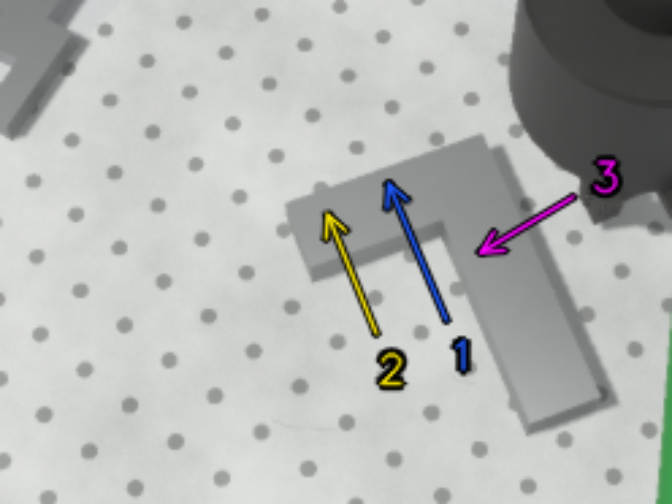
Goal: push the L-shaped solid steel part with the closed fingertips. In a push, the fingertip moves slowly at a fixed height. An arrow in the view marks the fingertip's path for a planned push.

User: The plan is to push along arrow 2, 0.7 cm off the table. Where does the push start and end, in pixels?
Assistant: From [376, 334] to [327, 214]

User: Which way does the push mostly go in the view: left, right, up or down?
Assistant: up

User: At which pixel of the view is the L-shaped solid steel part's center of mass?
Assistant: [459, 261]

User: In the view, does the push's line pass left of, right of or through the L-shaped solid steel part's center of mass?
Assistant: Left of it

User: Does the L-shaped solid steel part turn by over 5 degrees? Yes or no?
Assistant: Yes
